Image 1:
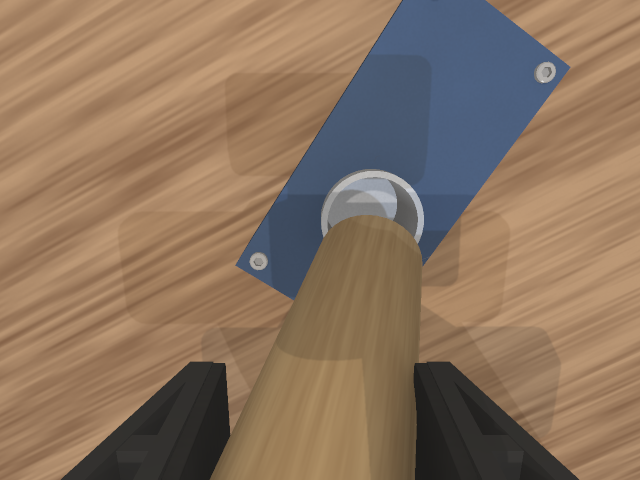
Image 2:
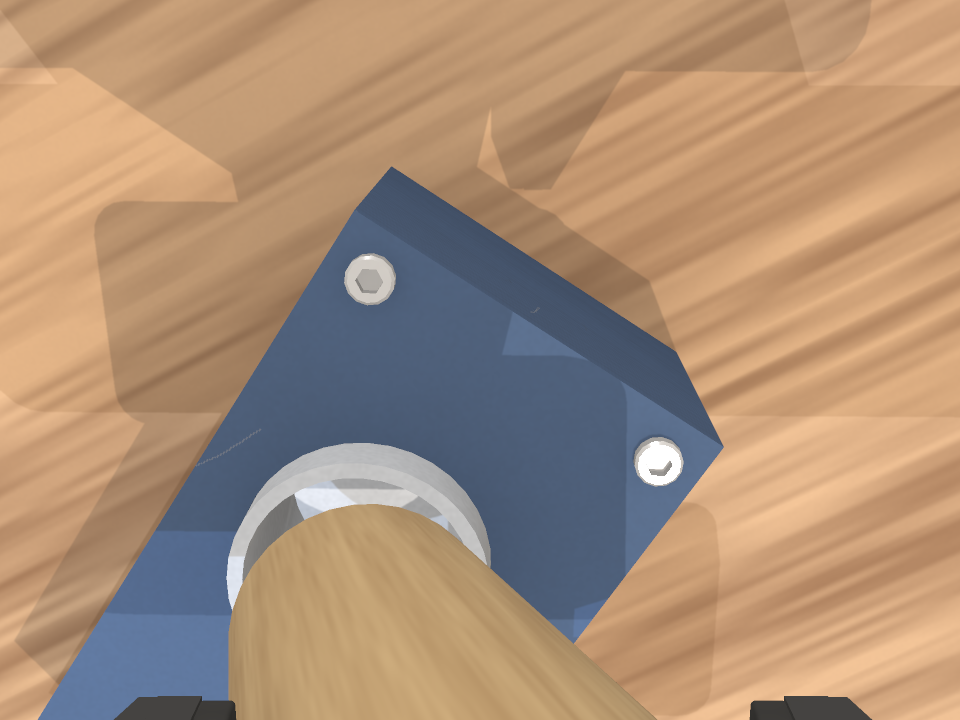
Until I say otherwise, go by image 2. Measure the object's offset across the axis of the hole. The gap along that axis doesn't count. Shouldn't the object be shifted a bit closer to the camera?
No
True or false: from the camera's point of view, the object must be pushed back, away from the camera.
True
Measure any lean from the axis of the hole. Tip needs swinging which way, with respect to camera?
Toward the camera.
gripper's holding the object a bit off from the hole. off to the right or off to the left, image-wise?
to the right
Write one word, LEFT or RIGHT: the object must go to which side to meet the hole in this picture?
LEFT
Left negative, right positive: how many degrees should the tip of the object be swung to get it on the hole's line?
10°
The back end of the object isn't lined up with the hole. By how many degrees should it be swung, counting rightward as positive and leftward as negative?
-10°
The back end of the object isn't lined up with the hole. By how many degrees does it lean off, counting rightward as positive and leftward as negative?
+10°
